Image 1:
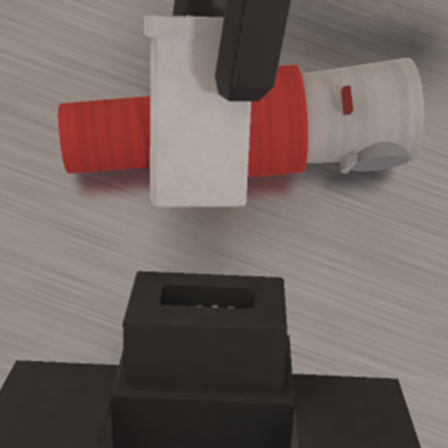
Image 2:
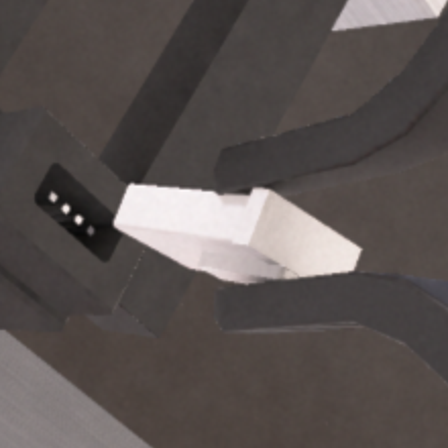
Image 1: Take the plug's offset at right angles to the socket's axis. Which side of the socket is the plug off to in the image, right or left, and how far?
Left, 1 mm

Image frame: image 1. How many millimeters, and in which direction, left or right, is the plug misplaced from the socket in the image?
1 mm, left

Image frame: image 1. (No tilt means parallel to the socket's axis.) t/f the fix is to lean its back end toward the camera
true

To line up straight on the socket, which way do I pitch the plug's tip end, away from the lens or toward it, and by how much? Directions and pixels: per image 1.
Away from the lens, 8°

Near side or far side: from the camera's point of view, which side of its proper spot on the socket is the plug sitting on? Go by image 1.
Far side
